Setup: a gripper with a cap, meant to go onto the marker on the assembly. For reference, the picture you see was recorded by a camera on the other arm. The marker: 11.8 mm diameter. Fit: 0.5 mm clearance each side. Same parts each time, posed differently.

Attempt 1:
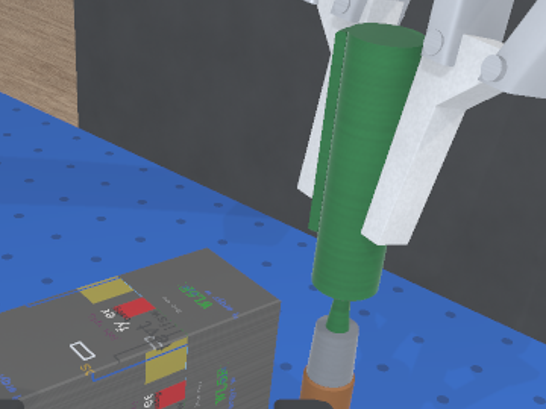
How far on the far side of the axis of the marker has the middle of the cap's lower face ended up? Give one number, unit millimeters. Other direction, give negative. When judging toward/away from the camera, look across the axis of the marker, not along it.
0
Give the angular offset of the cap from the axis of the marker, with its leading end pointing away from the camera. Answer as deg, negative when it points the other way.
0
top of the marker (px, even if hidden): [343, 293]
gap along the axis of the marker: 3 mm

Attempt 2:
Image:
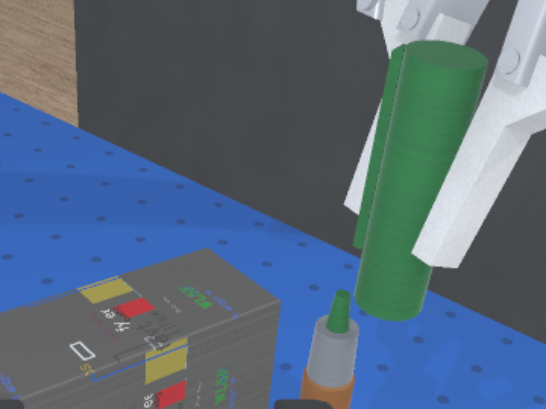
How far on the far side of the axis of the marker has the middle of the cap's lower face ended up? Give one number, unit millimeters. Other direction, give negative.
-3
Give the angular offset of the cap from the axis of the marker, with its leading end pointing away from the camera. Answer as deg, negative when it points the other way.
2
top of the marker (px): [343, 293]
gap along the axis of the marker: 2 mm

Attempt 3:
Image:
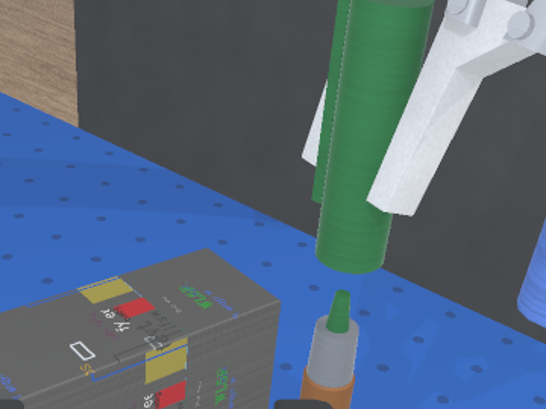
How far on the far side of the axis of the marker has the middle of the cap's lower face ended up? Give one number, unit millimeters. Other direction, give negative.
0
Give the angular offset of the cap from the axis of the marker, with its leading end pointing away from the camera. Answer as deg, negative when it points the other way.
0
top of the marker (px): [343, 293]
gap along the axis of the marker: 10 mm

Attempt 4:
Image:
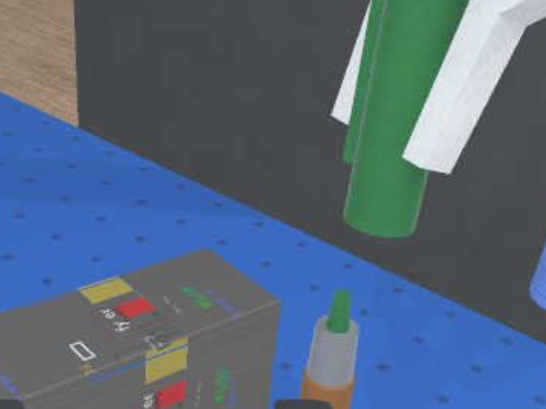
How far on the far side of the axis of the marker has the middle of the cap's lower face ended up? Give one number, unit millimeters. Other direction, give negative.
-2
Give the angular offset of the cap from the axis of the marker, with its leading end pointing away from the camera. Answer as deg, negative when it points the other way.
-4
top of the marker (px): [343, 293]
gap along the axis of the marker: 21 mm

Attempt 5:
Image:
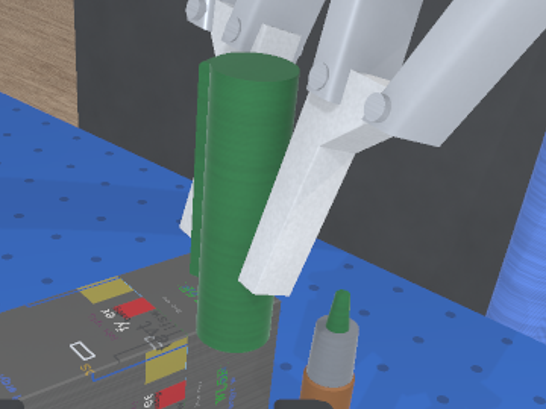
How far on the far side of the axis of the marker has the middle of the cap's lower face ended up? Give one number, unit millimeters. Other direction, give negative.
-22
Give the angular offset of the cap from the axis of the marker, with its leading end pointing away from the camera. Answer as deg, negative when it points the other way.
0
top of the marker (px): [343, 293]
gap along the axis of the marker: 1 mm

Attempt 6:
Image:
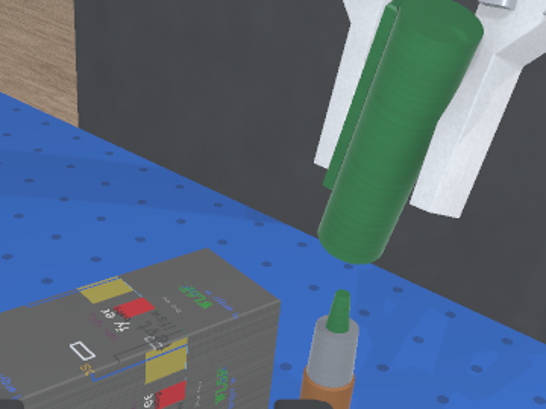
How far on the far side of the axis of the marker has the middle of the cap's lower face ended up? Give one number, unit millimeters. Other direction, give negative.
4
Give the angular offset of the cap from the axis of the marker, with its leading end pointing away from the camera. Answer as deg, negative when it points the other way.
15
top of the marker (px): [343, 293]
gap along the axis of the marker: 12 mm

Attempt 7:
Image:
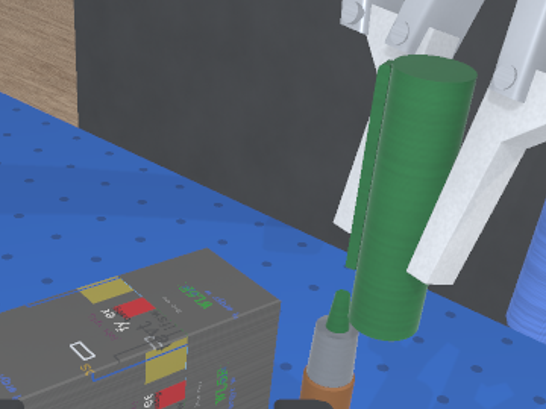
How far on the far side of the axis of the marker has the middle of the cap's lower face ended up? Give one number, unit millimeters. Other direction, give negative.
-10
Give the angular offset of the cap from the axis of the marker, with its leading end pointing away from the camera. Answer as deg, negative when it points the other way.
0
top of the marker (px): [343, 293]
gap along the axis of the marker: 1 mm
